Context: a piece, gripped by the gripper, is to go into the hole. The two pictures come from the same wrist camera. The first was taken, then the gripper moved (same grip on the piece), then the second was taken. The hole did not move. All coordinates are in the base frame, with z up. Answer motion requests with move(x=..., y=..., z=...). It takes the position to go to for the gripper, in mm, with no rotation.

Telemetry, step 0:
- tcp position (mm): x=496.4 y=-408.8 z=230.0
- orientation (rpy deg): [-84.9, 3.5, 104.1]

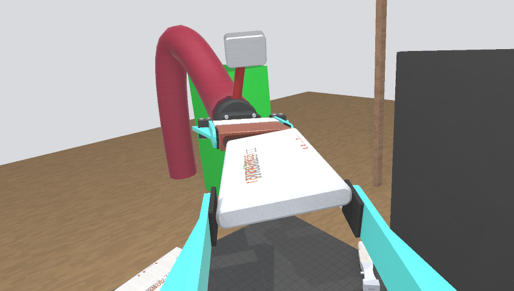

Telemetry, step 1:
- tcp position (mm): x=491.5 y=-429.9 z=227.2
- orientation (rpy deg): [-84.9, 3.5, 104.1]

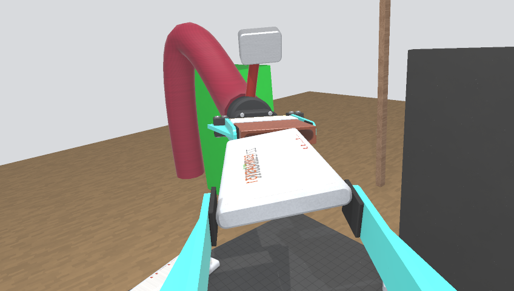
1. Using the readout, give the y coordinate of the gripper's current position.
-429.9 mm
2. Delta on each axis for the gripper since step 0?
x=-4.9 y=-21.1 z=-2.8
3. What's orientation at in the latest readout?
[-84.9, 3.5, 104.1]
